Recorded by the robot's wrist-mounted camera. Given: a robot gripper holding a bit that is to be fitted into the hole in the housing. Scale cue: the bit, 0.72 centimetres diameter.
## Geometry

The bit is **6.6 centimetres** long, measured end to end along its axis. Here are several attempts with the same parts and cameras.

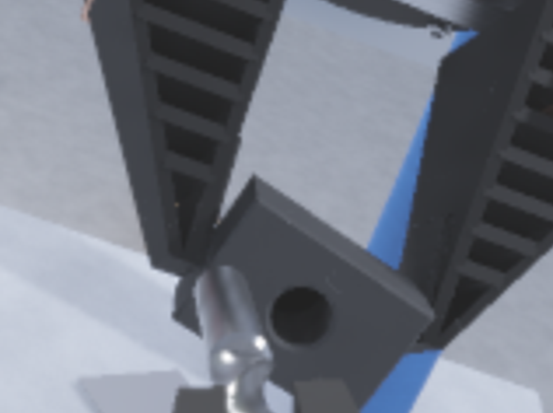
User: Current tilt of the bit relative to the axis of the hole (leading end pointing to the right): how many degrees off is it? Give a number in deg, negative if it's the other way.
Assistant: -4

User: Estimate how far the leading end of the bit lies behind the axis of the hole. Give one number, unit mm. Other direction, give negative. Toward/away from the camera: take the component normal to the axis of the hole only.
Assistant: -8.6
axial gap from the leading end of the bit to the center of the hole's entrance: 9.5 mm

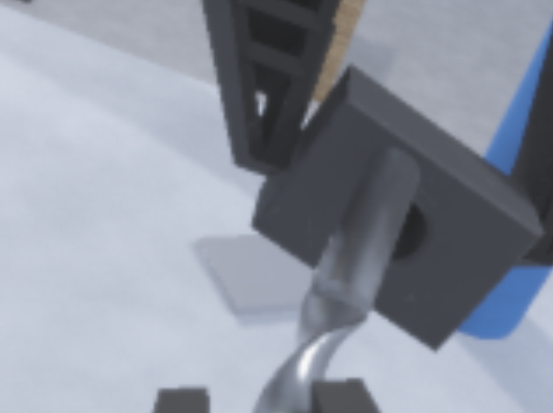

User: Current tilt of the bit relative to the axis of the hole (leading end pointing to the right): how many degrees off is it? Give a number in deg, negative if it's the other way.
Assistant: +13

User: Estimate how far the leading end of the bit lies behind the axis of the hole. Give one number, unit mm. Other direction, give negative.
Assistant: -9.4

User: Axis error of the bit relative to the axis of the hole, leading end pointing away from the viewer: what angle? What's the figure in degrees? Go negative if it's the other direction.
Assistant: -12
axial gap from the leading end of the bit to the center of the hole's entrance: 3.5 mm

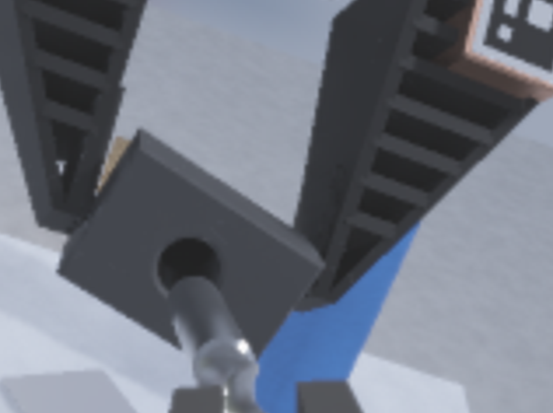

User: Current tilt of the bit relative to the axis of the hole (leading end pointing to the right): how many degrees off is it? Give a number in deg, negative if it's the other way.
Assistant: -4

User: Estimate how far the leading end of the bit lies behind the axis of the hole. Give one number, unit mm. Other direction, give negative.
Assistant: +2.3

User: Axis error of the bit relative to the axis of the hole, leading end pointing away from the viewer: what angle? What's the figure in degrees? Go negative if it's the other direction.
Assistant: 0

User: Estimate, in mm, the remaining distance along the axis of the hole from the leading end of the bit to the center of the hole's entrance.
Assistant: Hard to tell when looking along the axis: probably 1 to 18 mm. A side view would help.

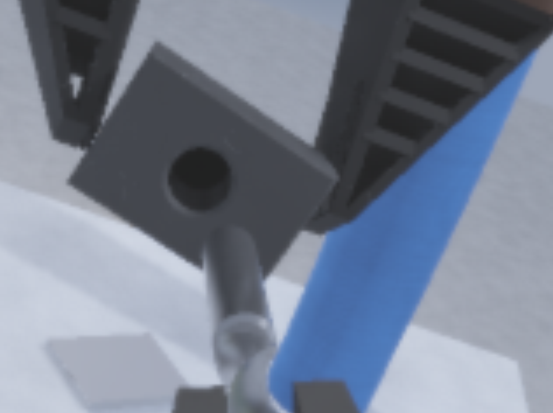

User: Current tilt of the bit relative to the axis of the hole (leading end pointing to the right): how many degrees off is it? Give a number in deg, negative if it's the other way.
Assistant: -3

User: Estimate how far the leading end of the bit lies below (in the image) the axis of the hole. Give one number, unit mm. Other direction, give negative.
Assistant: +7.3

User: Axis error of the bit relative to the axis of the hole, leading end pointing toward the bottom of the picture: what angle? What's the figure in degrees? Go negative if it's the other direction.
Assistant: -7

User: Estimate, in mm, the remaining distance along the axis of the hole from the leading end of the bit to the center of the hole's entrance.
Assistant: Hard to tell when looking along the axis: probably 3 to 20 mm. A side view would help.

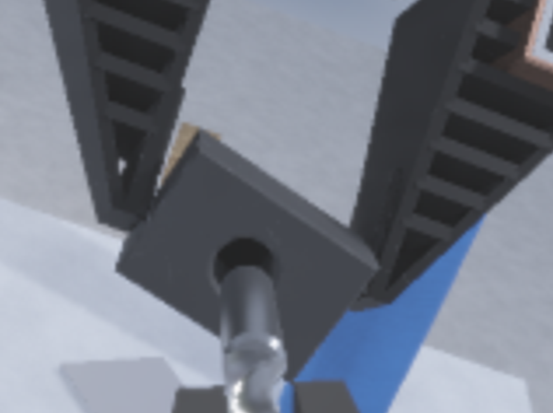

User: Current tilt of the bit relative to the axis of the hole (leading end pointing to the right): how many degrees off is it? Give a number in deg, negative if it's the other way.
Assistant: 0

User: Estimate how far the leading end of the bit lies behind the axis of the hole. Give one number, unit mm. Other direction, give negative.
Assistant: 0.0

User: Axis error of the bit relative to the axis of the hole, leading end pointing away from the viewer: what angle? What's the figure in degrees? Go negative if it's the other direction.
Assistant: 0
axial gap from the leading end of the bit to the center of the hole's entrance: 10.4 mm

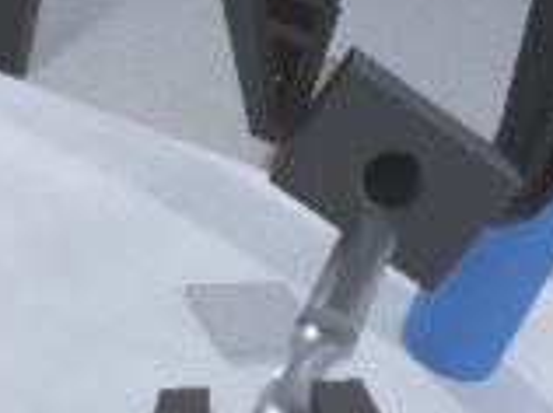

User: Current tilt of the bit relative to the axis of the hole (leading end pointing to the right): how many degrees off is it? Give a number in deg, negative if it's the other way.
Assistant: +10

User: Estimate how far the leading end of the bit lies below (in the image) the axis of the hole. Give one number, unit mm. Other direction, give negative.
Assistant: +0.7

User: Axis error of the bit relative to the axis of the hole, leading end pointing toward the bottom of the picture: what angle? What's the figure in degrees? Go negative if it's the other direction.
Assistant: -6

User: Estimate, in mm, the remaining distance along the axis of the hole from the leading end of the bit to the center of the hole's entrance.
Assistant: Hard to tell when looking along the axis: probably 19 to 38 mm. A side view would help.

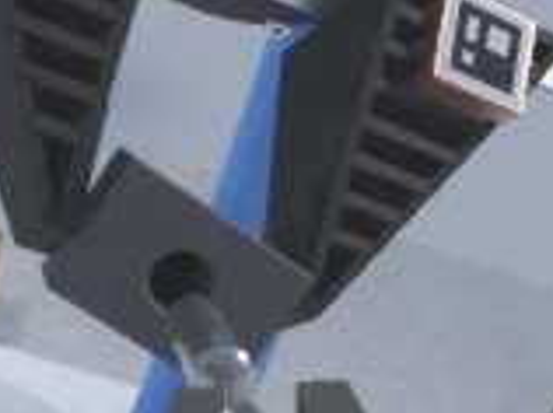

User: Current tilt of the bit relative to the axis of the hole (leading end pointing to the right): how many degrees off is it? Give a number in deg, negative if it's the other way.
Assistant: +3

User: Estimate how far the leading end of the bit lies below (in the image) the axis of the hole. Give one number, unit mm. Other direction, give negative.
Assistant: +3.8

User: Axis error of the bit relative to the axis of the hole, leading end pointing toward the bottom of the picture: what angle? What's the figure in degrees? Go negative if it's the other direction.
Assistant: 0

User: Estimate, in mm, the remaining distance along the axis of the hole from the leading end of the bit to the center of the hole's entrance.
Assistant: Hard to tell when looking along the axis: probably 0 to 17 mm. A side view would help.

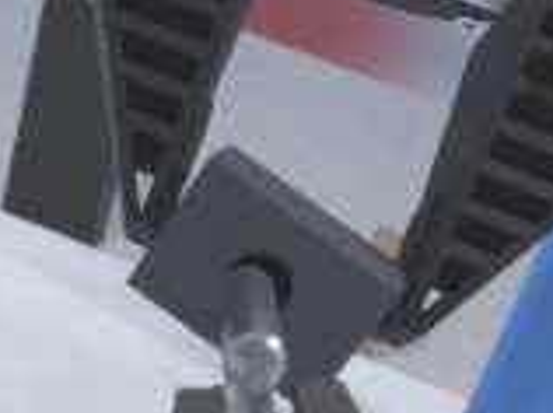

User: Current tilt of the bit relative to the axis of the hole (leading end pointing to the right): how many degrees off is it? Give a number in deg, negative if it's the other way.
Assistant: -10

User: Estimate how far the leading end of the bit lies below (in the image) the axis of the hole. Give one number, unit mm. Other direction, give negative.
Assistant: +0.3

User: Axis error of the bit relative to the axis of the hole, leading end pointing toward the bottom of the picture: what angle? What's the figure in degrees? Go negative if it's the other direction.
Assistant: -5

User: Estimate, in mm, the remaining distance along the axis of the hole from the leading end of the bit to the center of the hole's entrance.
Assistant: Hard to tell when looking along the axis: probably 0 to 11 mm. A side view would help.
